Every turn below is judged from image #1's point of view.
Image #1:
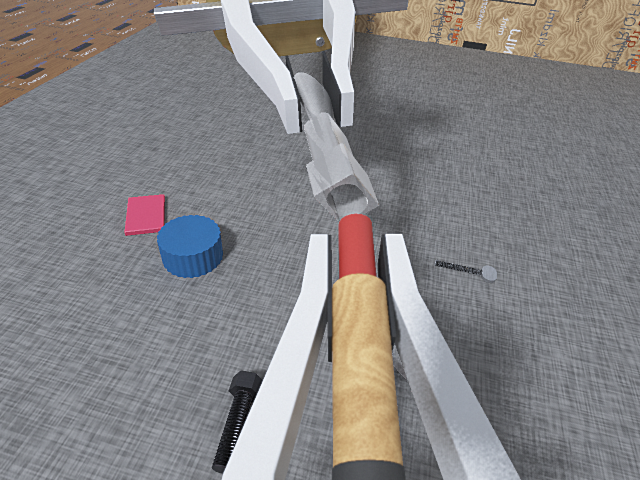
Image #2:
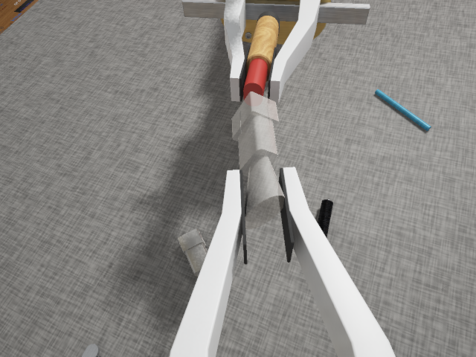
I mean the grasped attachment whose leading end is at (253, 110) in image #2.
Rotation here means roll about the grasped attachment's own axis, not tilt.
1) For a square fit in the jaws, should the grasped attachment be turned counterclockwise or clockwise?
Clockwise
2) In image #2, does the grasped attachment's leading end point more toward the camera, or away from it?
Away
